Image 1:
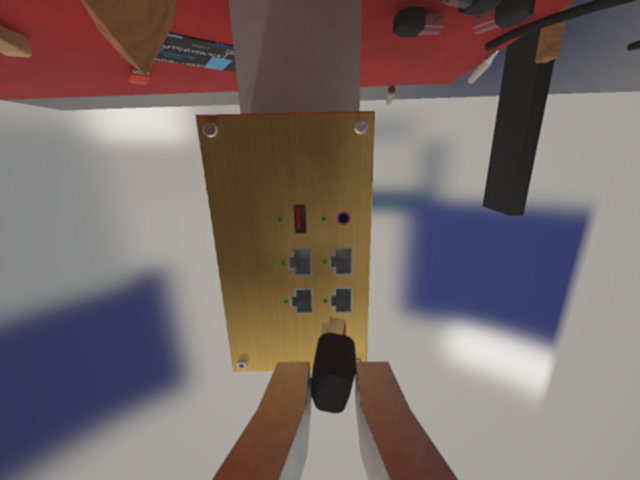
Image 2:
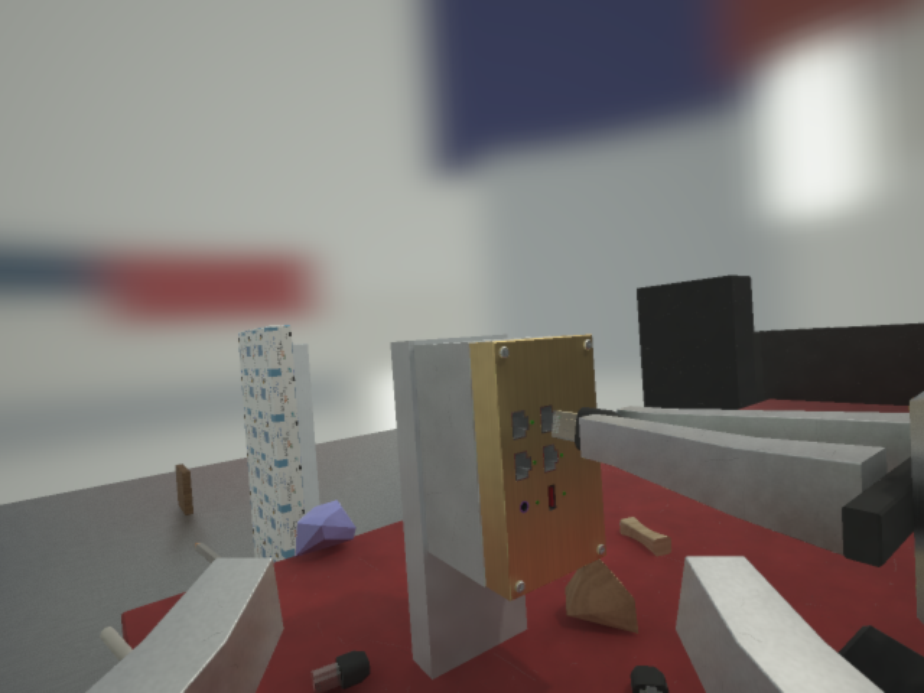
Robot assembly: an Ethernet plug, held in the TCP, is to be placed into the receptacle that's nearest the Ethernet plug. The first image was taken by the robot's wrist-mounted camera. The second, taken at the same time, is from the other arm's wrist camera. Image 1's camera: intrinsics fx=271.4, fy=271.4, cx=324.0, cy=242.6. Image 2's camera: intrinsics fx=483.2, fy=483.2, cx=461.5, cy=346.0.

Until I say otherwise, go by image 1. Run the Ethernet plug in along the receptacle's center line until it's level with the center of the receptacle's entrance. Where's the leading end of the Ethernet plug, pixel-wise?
[333, 304]
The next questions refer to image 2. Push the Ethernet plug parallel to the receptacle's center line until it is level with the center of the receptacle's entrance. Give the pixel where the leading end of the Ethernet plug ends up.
[526, 419]
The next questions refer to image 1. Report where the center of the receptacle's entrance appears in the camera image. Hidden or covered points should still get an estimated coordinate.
[343, 300]
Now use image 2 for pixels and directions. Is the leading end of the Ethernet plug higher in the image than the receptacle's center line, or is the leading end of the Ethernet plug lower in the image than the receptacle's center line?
higher
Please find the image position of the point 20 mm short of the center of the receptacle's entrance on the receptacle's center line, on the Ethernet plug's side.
[548, 429]
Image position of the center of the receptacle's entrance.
[518, 424]
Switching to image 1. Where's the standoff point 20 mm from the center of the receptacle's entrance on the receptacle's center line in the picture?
[346, 325]
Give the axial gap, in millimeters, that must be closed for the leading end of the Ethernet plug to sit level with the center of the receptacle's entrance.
20.4 mm
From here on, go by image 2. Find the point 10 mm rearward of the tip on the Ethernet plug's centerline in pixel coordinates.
[574, 426]
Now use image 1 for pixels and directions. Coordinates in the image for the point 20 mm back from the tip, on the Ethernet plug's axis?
[333, 365]
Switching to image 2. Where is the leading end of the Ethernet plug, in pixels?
[557, 423]
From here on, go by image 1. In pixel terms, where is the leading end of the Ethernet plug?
[334, 330]
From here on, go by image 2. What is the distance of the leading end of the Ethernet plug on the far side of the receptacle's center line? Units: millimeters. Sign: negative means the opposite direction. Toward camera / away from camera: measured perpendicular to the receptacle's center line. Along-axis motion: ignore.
4.3
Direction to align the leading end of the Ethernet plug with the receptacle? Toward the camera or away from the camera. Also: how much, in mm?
toward, 4.3 mm
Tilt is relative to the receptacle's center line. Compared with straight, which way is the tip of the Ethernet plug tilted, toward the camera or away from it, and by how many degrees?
Toward the camera, 4°
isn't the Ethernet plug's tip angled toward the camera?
yes
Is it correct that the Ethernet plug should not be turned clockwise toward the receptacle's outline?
Yes
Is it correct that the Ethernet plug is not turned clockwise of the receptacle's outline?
No
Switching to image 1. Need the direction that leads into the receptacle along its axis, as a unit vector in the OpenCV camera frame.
[0.00, -0.30, 0.95]
